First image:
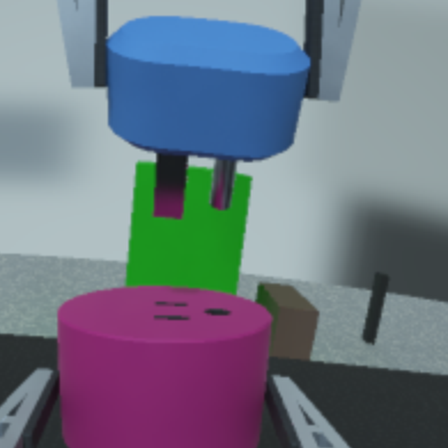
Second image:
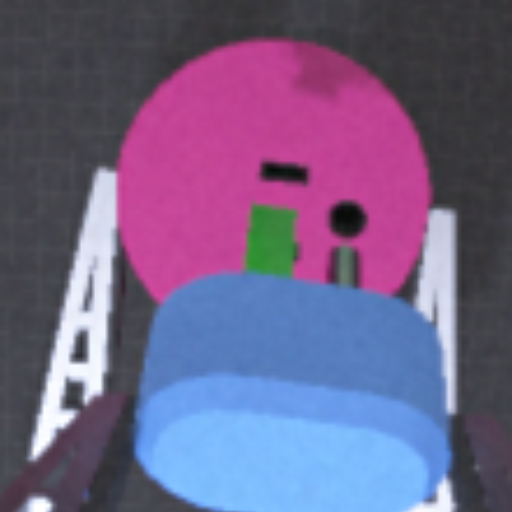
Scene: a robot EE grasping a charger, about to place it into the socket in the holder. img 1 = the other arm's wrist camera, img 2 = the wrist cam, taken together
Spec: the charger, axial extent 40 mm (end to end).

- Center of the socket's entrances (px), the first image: (192, 311)
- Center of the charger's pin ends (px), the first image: (193, 202)
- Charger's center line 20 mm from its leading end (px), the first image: (201, 124)
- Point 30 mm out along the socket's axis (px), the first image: (197, 184)
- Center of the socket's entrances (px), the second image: (311, 215)
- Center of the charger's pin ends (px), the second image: (303, 249)
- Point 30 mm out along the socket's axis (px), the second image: (311, 238)
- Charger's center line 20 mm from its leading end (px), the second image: (297, 349)
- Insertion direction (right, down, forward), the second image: [0.03, -0.28, 0.96]
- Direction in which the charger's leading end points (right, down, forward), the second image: [0.05, -0.75, 0.66]
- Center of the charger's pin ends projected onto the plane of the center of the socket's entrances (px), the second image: (304, 228)
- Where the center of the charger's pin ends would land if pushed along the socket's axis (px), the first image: (189, 313)
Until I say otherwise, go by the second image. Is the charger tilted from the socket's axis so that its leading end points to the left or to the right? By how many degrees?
Right, 1.5 degrees
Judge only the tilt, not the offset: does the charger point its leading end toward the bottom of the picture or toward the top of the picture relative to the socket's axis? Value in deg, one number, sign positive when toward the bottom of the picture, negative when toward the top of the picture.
-31.9
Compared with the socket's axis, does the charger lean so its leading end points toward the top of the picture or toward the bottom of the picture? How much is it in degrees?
Up, 31.9 degrees
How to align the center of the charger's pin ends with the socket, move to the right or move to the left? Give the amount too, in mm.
Right, 1 mm
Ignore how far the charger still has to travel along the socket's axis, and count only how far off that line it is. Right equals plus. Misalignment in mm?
-1 mm
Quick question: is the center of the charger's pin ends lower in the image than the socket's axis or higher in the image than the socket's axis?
Lower
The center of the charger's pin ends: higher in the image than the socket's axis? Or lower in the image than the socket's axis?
Lower
